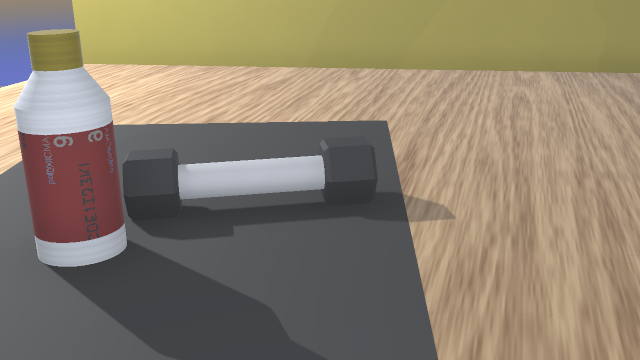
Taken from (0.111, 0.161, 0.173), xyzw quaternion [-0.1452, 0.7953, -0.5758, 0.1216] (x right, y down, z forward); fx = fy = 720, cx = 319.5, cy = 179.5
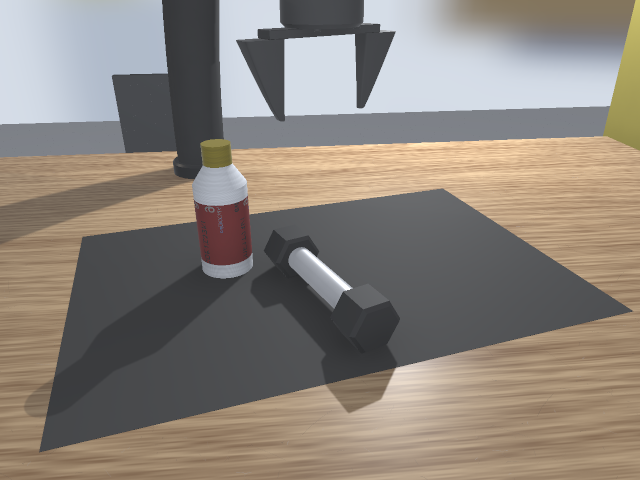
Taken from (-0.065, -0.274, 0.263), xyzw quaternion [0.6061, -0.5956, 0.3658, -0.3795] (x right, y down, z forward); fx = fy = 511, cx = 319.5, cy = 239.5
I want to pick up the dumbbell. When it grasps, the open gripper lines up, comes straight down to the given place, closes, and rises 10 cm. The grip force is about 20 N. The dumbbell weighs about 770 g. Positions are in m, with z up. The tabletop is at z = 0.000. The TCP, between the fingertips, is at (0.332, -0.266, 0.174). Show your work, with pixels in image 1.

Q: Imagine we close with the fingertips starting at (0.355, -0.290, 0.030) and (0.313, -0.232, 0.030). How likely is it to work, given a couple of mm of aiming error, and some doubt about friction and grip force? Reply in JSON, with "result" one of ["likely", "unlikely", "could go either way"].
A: Open fingertips: (244, 154) and (260, 182)
Their height above the table: 0.030 m
Way in: clear.
The fingers overlap it by 0.003 m from their tips.
They meet a corner or a slope.
That's too steep for friction to hold.
Answer: {"result": "unlikely"}
